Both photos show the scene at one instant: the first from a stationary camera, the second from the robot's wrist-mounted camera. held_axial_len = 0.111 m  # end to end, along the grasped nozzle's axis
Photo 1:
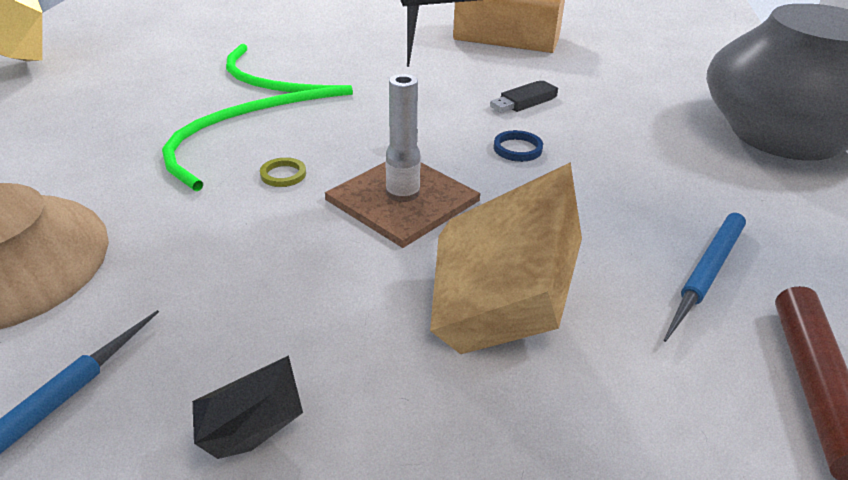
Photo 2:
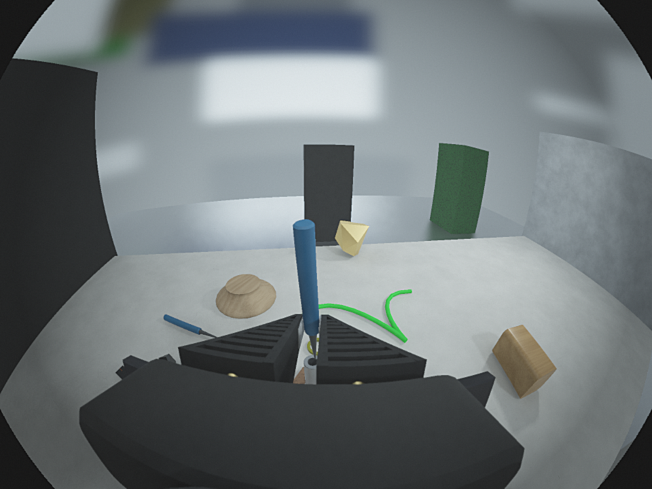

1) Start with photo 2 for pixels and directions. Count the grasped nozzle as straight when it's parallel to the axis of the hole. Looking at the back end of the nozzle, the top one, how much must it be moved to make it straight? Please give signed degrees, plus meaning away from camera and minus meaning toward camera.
+5°
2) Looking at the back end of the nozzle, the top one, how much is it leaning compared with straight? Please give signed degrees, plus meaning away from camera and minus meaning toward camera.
-5°
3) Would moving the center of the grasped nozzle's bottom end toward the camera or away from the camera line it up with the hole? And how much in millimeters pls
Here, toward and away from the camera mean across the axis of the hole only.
away, 2 mm
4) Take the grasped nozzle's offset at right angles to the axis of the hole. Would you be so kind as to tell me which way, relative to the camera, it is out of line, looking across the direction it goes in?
Toward the camera
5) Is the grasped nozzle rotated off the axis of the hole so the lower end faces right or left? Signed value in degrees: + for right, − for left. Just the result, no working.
2
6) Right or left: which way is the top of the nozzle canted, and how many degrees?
Left, 2 degrees
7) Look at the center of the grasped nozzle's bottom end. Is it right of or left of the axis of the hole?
right
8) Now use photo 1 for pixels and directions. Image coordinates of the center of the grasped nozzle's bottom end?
x=408, y=66
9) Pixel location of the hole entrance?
x=403, y=79
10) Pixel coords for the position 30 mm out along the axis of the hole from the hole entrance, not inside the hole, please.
x=403, y=20
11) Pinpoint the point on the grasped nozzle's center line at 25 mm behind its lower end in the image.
x=412, y=18
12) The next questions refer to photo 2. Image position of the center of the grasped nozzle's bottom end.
x=315, y=358
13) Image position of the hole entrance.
x=312, y=361
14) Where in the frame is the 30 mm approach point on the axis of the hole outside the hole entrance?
x=311, y=337
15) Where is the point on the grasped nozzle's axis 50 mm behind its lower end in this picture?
x=310, y=315
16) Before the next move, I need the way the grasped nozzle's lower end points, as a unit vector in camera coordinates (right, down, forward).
[0.02, 0.87, 0.49]
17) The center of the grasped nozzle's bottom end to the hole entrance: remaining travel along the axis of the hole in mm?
6 mm
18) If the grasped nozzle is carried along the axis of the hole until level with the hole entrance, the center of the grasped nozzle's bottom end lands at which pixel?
x=315, y=363
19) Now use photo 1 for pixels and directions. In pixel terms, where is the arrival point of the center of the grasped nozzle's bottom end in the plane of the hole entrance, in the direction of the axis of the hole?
x=407, y=78
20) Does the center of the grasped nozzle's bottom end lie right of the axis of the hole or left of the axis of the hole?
right
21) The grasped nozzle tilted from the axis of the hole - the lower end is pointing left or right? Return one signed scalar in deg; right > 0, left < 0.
-4
